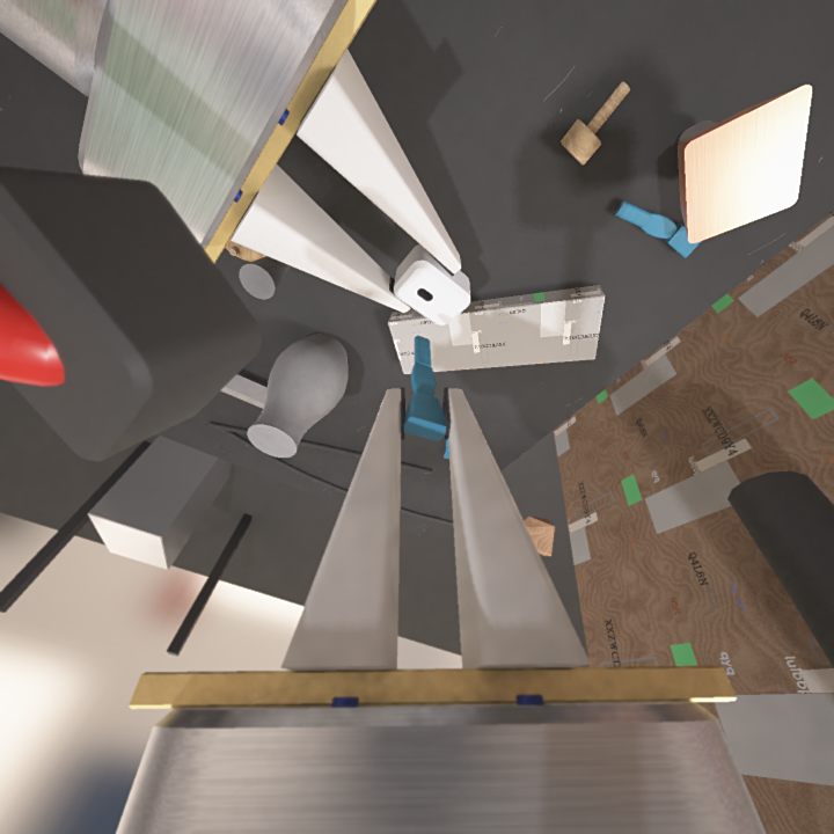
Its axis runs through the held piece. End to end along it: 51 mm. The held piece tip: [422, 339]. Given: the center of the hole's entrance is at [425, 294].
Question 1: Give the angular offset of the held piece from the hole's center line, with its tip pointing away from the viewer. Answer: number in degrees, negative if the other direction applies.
3.0
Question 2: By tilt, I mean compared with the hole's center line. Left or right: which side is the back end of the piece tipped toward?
Right
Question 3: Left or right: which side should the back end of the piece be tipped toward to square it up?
Left
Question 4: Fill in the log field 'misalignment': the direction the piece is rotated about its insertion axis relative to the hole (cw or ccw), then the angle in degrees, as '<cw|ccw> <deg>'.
ccw 12.5
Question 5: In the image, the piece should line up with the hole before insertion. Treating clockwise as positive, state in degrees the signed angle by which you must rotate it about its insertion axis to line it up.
+12.5°
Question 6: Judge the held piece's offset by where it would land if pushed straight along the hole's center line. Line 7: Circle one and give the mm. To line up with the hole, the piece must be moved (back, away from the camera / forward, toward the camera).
Back, away from the camera, 1.9 mm
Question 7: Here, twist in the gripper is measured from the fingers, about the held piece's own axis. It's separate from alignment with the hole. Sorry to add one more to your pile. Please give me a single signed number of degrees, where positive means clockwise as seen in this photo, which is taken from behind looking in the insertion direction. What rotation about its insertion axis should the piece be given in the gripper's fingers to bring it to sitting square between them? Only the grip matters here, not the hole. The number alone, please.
-25.4
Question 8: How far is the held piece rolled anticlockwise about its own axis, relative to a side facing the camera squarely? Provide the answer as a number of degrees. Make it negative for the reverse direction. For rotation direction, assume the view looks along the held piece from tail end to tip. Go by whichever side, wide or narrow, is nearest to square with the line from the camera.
-28.0
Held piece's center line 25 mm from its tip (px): [423, 378]
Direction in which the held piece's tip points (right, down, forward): [-0.01, -0.78, 0.63]
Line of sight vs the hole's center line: 34.6°
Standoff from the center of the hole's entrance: 36.9 mm
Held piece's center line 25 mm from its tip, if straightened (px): [419, 380]
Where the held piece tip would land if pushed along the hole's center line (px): [425, 291]
